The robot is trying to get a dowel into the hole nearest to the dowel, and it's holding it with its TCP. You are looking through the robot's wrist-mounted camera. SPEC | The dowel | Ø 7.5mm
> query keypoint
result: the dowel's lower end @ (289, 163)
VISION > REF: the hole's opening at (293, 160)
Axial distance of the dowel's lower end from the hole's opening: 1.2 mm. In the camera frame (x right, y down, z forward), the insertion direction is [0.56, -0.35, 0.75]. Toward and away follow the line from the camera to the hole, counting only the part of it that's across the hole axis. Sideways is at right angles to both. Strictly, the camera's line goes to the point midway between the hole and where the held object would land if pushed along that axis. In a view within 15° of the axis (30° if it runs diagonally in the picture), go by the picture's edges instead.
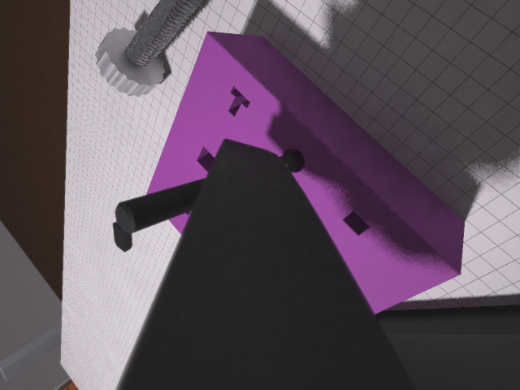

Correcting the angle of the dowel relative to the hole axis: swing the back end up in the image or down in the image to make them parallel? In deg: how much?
Down, 6°
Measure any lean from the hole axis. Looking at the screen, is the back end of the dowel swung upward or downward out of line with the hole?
upward
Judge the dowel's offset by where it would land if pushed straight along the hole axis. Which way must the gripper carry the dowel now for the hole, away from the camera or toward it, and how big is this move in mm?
Toward the camera, 1.4 mm.
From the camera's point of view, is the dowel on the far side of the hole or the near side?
The far side
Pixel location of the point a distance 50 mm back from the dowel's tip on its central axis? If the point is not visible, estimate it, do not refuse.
(195, 194)
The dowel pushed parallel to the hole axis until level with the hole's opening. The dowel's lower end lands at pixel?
(290, 162)
